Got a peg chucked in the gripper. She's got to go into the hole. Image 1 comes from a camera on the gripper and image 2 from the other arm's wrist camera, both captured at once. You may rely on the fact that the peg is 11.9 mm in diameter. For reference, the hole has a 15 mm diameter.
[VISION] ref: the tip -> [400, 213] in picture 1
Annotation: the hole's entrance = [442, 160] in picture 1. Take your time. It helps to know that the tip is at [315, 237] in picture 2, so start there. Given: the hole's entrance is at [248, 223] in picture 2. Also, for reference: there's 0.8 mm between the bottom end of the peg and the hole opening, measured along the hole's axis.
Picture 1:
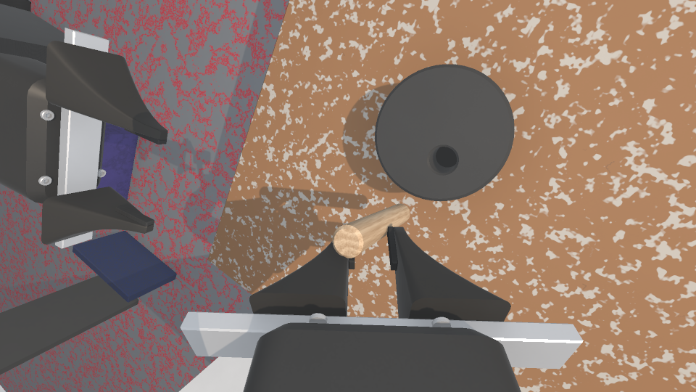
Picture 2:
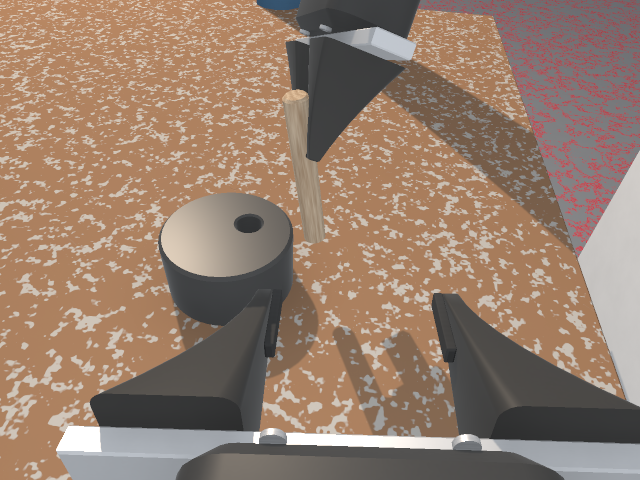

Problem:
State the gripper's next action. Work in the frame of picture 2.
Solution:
Swing the peg's tail end 8° right, pivoting on its tip. Shift the peg 37 mm left and 14 mm farther from the camera. Then slide it straight in.

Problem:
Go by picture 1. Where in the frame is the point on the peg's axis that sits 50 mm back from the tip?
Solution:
[376, 225]

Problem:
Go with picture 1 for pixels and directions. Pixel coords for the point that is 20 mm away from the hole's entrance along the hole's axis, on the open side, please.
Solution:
[438, 163]

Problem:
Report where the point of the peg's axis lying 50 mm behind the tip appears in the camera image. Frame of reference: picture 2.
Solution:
[304, 164]

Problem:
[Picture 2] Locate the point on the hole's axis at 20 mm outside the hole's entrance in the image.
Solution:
[246, 195]

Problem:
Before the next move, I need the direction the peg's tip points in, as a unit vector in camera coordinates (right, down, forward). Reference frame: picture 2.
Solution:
[0.09, 0.71, 0.70]

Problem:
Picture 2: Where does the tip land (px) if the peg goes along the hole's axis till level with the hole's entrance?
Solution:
[314, 238]

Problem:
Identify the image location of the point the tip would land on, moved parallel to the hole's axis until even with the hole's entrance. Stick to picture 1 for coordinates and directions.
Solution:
[401, 212]
